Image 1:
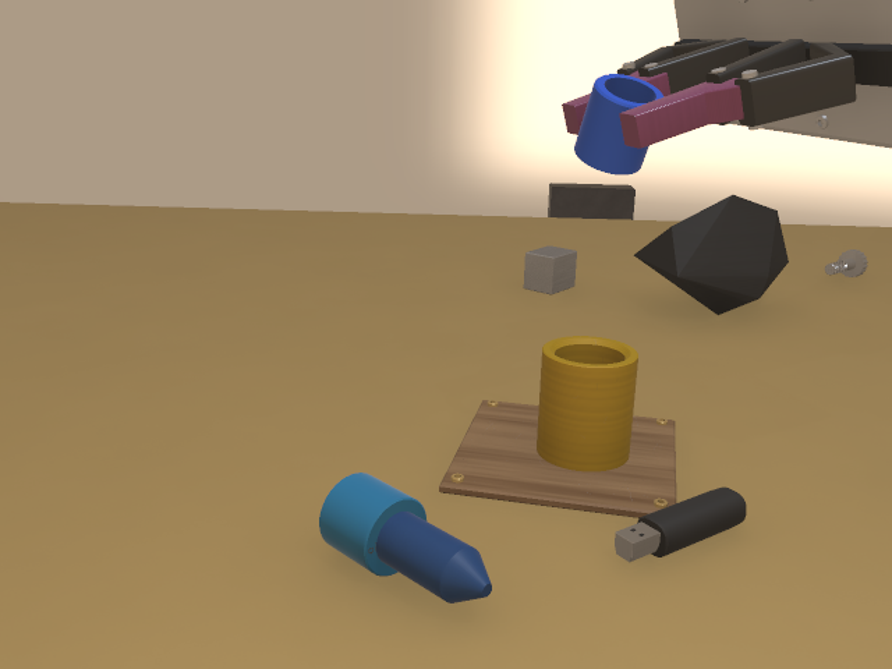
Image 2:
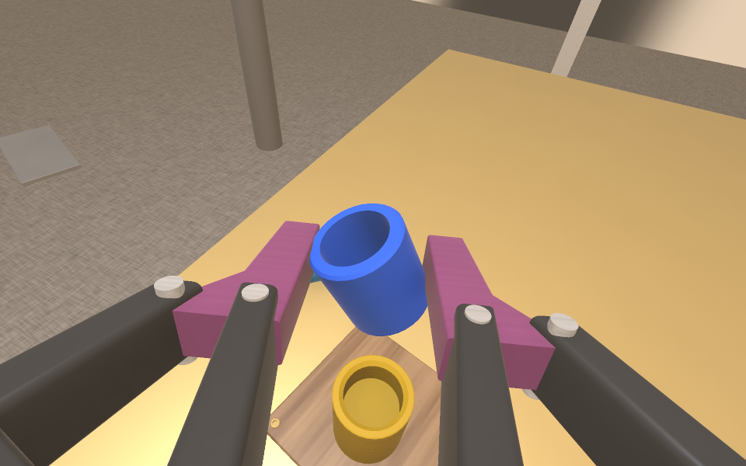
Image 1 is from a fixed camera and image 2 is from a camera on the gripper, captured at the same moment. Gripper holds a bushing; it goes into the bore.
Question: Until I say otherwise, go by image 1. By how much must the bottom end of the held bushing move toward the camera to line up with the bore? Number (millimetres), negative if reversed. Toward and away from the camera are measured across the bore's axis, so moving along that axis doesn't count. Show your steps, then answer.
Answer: Image 1: lower end at (607, 156), bore at (590, 350)
Image 2: lower end at (388, 297), bore at (373, 393)
Let g be the gap along the axis, d the offset away from image 1's camera, and s the offset to the right in image 1
s ≈ 1.1 mm
In image 1 it looks 67.8 mm out along the axis: 0.95 g + 0.32 d = 67.8
In image 2 it looks -0.9 mm across the axis (right is positive): 0.91 d - 0.42 s = -0.9
Solving: g = 71.5 mm, d = -0.5 mm
Final answer: -0.5

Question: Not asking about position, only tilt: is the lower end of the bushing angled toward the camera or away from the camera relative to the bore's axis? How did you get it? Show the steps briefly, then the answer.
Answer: If it were straight, the bushing would be seen about 83° from end-on
It's seen about 63° from end-on
Its tail end leans 83 - 63 = 20° toward the camera, so its lower end points away from the camera
Final answer: away

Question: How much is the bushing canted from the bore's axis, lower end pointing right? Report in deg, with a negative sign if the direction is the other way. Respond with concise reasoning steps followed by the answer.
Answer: Lower end at (607, 156)
20 mm back along its center line: (625, 103)
If it were straight, that would be at (612, 96)
The difference has a component of 13.6 px right
At about 3.01 px/mm, that's 13.6 / 3.01 = 4.5 mm
Its tail end leans asin(4.5 / 20) = 13° that way, so its lower end points left
Final answer: -13
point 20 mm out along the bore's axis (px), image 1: (594, 298)
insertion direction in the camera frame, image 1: [-0.02, 0.95, 0.31]
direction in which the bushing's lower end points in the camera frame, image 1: [-0.18, 0.75, 0.64]
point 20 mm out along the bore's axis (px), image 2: (377, 373)
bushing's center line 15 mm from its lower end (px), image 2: (369, 263)
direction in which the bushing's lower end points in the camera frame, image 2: [0.35, 0.66, 0.67]
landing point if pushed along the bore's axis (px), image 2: (371, 394)
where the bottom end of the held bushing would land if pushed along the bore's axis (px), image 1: (593, 351)
